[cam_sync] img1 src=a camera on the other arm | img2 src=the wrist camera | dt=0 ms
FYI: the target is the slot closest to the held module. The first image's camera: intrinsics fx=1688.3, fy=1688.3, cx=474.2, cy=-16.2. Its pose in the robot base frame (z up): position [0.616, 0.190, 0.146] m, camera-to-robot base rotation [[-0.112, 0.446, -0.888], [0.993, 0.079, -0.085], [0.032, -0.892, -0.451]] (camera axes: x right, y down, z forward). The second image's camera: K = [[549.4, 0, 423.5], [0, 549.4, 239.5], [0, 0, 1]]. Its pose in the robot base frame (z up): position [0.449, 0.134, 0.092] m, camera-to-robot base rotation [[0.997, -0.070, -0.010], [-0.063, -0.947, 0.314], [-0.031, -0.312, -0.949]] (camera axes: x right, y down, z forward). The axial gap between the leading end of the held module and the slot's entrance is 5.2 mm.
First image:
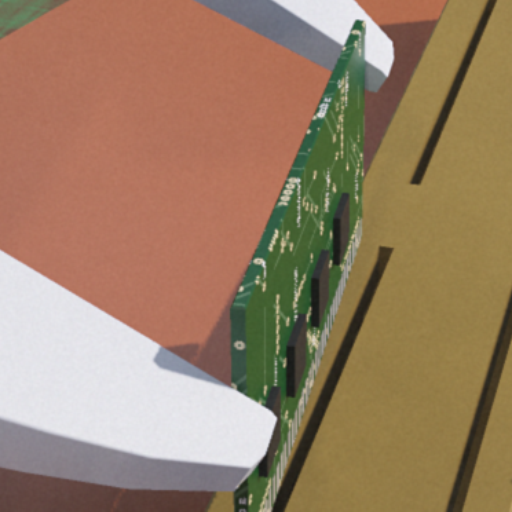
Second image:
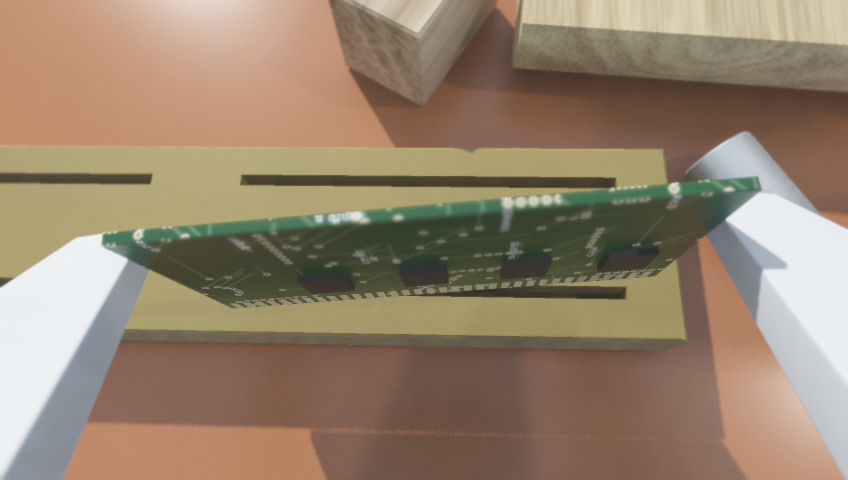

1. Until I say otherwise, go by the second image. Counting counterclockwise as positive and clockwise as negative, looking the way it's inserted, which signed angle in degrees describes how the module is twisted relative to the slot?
5°
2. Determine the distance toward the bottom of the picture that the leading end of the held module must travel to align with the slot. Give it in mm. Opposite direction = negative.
-1.0
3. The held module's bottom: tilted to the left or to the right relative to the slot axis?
right
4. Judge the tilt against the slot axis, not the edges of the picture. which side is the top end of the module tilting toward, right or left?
left
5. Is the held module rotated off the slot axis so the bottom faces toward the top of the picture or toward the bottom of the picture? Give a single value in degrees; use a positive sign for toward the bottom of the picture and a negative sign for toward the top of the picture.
0
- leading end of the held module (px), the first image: [307, 382]
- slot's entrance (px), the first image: [321, 401]
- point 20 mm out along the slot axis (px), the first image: [319, 276]
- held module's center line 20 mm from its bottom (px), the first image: [308, 248]
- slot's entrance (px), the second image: [423, 289]
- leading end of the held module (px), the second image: [438, 288]
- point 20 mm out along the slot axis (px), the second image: [419, 257]
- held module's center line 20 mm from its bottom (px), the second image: [429, 253]
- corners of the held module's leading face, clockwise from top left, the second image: [241, 299], [643, 267], [645, 277], [241, 308]
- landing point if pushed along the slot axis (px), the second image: [438, 295]
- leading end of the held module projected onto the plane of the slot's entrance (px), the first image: [308, 414]
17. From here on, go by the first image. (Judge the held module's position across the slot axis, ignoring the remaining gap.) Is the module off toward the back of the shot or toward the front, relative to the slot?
Toward the front
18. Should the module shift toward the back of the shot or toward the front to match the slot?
Toward the back
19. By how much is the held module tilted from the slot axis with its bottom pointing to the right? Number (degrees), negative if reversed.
-1
